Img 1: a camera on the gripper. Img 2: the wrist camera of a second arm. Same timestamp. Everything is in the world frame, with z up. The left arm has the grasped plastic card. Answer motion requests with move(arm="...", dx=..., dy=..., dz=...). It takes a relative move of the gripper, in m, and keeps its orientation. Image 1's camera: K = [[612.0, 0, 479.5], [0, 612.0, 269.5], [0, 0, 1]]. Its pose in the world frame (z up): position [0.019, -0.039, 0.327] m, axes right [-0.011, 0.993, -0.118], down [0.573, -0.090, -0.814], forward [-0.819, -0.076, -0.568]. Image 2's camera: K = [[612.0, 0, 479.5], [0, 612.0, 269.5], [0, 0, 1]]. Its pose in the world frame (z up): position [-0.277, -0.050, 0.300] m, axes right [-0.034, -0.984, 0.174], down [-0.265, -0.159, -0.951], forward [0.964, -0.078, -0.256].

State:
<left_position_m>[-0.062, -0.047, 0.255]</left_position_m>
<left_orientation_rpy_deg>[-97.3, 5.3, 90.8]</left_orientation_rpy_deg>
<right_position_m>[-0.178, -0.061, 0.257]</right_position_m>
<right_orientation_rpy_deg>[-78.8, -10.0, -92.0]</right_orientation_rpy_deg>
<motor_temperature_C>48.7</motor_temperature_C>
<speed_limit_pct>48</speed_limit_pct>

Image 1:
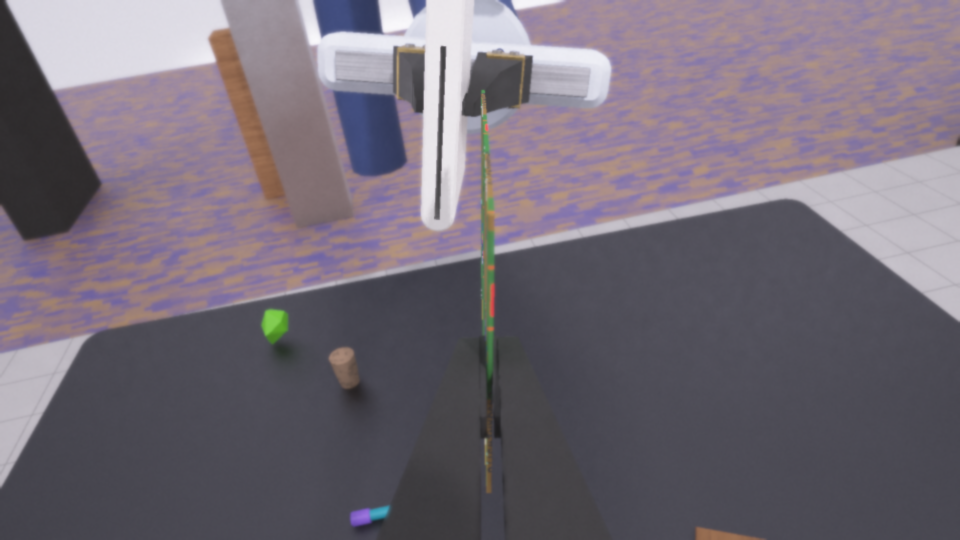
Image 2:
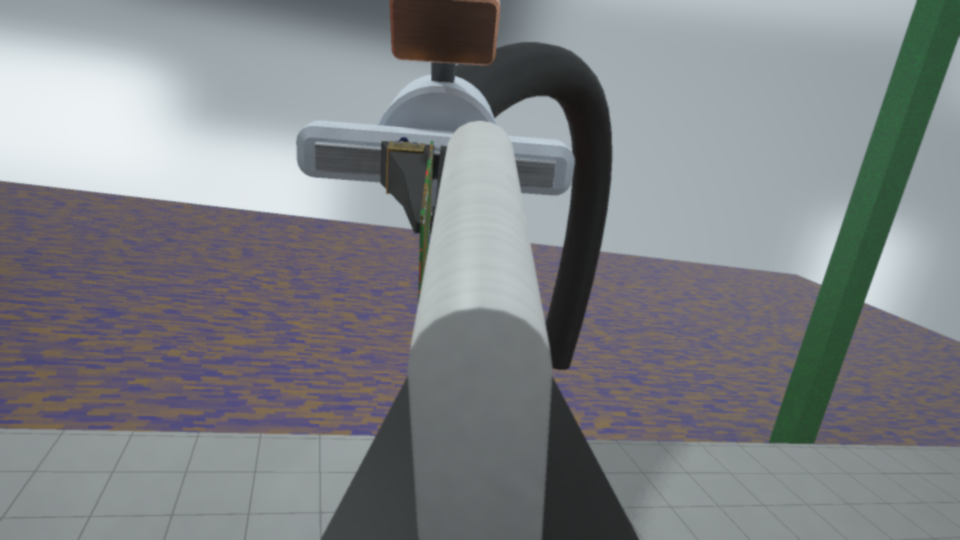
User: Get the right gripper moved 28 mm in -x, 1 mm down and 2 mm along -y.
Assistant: move(arm="right", dx=-0.028, dy=-0.002, dz=-0.001)

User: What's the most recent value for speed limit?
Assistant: 48%
